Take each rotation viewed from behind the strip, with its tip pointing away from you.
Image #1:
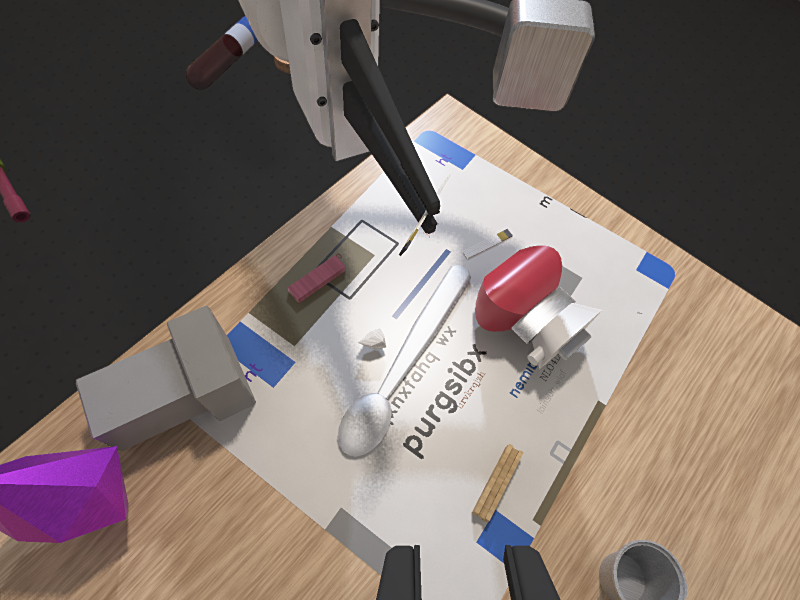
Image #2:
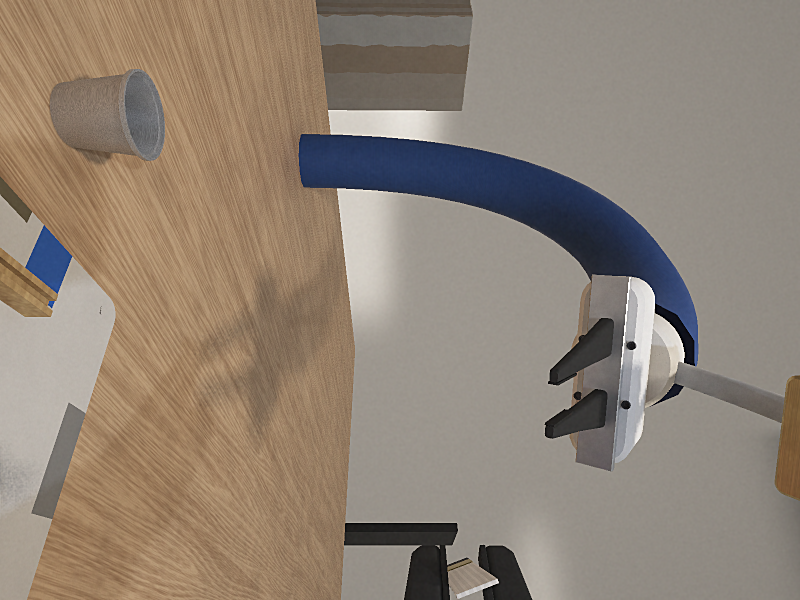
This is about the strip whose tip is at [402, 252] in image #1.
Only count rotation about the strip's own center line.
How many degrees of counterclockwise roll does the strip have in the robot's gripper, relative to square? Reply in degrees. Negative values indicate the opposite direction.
19
